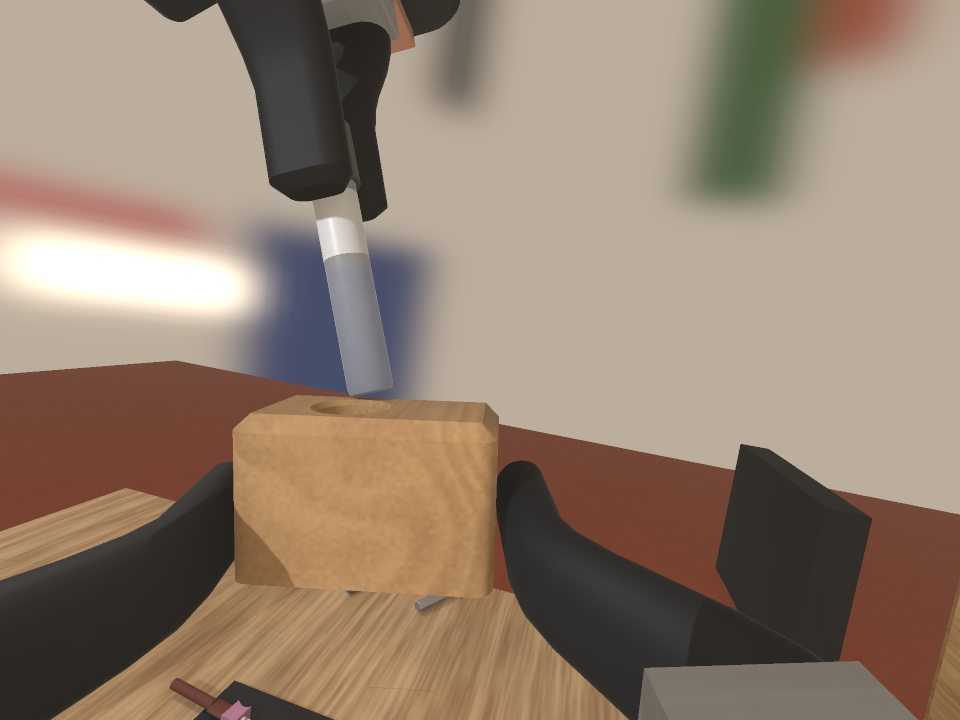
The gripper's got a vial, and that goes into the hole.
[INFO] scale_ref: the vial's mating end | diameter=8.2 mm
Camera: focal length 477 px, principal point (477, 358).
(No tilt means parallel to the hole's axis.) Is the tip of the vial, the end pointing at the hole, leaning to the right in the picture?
Yes
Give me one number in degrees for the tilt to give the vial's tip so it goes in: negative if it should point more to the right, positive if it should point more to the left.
+11°
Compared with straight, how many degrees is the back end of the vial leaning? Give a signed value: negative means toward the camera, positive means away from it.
+13°
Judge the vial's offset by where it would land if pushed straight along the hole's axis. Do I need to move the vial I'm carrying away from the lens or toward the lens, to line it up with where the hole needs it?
I need to move it toward the lens.
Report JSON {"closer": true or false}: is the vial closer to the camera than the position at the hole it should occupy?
{"closer": false}
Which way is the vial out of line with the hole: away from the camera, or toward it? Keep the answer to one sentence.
It is out of line away from the camera.
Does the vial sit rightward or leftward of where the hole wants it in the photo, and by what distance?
Rightward, 3 mm
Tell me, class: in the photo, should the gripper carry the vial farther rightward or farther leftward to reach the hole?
It should carry it farther leftward.
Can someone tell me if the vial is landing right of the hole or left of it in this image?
It's landing right of it.
